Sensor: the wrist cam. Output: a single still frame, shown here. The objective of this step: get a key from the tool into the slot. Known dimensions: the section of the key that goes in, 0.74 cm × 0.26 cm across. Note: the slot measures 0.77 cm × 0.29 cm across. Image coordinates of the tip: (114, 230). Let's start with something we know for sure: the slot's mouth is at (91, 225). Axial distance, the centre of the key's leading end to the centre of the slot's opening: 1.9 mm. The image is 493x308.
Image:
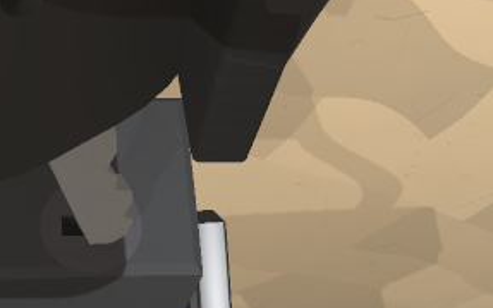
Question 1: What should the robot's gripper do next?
Swing the key's back end 11 degrees right, pivoting on its tip. Twist it 26 degrees clockwise, as seen from its back end. Shift the key 3 mm left and 1 mm farther from the camera. Then slide it straight in.
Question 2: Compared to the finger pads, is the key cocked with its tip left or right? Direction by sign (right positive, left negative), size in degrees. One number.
11
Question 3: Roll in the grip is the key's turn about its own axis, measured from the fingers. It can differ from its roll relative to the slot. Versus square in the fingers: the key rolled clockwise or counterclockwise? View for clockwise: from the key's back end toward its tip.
Counterclockwise
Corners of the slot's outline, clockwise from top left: (61, 216), (119, 214), (120, 234), (62, 236)
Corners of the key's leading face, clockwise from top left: (101, 226), (116, 218), (126, 234), (111, 242)
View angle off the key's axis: 24 degrees
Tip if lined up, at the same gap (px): (91, 219)
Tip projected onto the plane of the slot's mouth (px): (113, 236)
